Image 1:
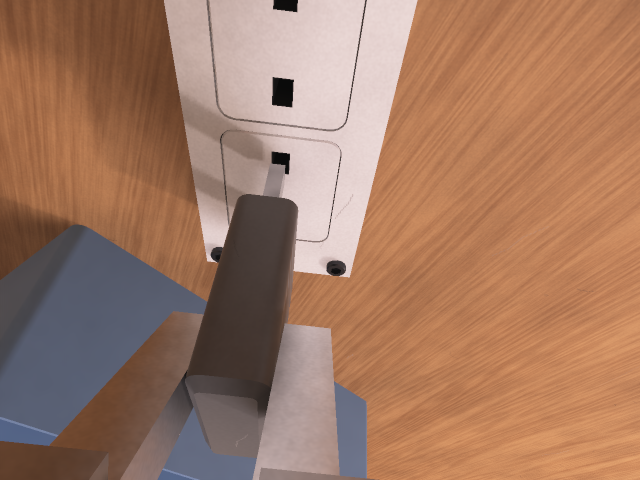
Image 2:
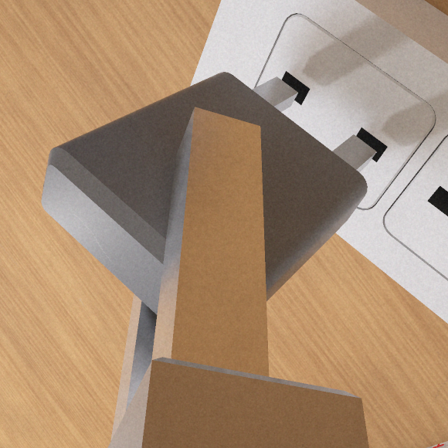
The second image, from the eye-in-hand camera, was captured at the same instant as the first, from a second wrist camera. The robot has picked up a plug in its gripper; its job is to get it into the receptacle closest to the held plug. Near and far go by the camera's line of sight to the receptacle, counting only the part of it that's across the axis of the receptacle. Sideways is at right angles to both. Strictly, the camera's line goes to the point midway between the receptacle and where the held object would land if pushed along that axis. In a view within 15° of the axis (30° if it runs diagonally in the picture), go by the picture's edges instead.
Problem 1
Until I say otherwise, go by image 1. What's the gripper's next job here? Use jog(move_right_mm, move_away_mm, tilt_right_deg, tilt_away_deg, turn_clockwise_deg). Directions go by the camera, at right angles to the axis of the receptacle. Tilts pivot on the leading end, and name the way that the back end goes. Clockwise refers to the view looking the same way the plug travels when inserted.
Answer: jog(0.2, -0.4, 0, 0, 0)
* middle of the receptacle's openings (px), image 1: (279, 192)
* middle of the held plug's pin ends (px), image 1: (277, 202)
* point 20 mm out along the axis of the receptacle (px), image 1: (269, 244)
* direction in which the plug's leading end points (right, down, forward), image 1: [0.07, -0.75, 0.66]
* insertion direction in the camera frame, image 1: [0.07, -0.75, 0.66]
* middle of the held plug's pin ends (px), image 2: (322, 119)
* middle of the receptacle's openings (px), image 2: (330, 116)
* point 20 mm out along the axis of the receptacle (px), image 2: (285, 147)
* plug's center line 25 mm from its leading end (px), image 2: (262, 160)
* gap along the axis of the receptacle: 3.5 mm
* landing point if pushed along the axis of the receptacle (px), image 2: (329, 114)
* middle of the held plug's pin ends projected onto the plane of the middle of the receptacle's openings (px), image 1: (278, 193)
